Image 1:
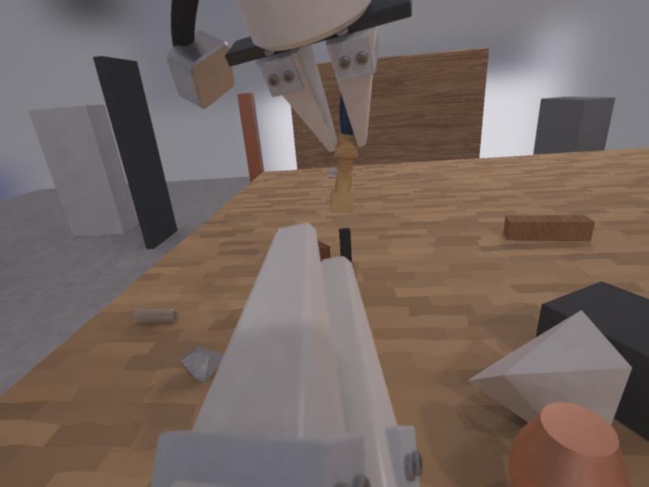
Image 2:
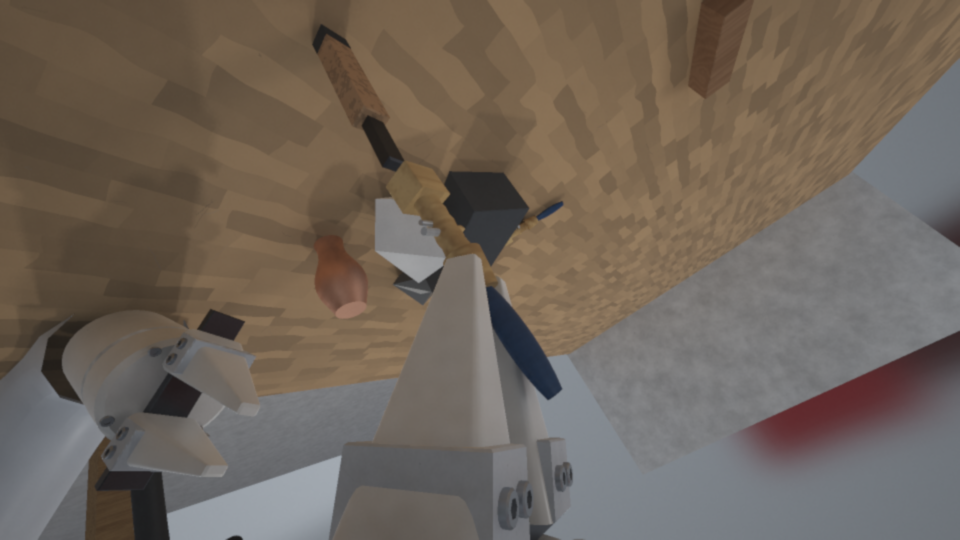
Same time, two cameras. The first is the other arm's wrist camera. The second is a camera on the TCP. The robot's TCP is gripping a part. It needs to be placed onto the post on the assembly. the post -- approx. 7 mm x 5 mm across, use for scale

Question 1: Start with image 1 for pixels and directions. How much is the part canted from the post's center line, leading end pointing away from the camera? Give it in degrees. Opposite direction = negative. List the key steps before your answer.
If it were straight, the part would be seen about 73° from end-on
It's seen about 74° from end-on
Its back end leans 74 - 73 = 1° away from the camera, so its leading end points toward the camera
=> -1
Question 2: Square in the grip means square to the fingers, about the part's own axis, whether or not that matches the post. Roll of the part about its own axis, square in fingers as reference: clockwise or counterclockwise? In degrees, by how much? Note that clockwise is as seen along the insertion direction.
counterclockwise, 20°
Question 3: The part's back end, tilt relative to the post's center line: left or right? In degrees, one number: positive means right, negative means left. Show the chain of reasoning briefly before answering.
Leading end at (340, 210)
50 mm back along its center line: (348, 127)
If it were straight, that would be at (335, 128)
The difference has a component of 12.8 px right
At about 1.72 px/mm, that's 12.8 / 1.72 = 7.4 mm
Its back end leans asin(7.4 / 50) = 9° that way, so its leading end points left
=> 9
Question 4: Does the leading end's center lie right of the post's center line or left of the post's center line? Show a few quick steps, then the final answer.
Leading end at (340, 210), post at (344, 229)
Gap along the axis ≈ 11.4 mm
Pushed straight on, it lands at (341, 227)
Its miss has a component of 2.8 px left
Scale that way ≈ 1.56 px/mm
Offset = 2.8 / 1.56 = 1.8 mm
=> left
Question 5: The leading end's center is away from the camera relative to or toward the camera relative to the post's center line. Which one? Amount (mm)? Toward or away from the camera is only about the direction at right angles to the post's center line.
away, 4.0 mm
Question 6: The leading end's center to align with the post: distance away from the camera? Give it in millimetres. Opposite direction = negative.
-4.0
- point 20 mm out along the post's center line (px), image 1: (342, 198)
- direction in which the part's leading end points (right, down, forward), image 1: [-0.07, 0.92, 0.37]
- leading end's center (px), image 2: (409, 177)
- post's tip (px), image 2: (394, 166)
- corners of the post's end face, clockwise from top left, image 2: (390, 159), (403, 164), (398, 172), (385, 167)
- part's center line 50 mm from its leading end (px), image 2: (491, 299)
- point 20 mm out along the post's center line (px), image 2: (415, 205)
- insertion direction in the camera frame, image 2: [-0.45, -0.78, 0.44]
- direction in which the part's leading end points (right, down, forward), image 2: [-0.53, -0.79, 0.31]
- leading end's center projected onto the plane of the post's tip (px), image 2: (397, 155)
